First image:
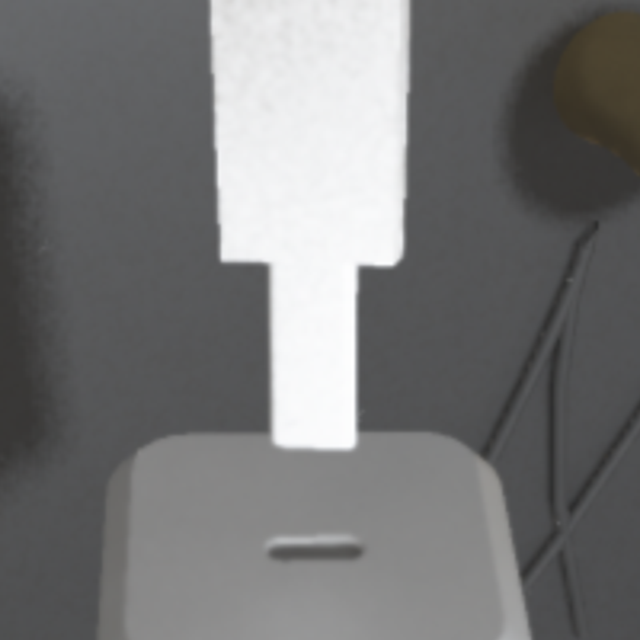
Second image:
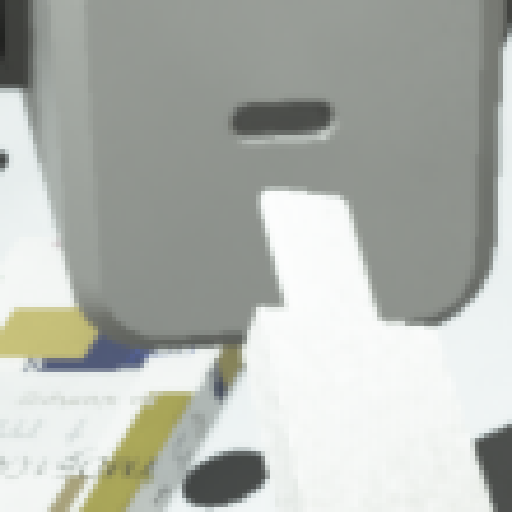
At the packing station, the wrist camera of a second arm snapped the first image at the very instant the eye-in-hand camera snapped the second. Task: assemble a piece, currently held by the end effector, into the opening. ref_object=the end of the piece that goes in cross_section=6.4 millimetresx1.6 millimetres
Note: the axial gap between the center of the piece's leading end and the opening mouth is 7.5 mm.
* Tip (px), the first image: x=313, y=444
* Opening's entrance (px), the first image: x=315, y=548
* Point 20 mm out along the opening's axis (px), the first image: x=319, y=316
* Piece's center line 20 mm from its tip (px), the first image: x=311, y=168
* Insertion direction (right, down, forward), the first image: [-0.01, 0.72, 0.69]
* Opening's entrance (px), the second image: x=283, y=121
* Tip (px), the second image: x=303, y=202
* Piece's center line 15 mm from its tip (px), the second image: x=343, y=352
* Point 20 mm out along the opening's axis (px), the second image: x=334, y=235
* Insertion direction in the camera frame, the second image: [-0.23, -0.59, 0.78]
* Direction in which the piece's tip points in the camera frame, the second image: [-0.22, -0.80, 0.56]
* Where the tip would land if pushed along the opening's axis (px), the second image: x=285, y=161
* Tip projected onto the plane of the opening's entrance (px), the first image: x=311, y=525
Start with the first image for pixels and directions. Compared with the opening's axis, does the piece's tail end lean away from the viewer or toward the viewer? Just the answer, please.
Away
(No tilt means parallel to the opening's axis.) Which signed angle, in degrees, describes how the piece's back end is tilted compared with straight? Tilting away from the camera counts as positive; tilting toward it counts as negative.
+17.9°
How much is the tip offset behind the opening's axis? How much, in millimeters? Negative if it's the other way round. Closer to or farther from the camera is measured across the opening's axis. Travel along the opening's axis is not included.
3.0
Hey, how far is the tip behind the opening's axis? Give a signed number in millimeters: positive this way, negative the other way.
3.0
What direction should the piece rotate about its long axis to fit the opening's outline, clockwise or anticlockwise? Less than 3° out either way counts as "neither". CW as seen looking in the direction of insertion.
Anticlockwise
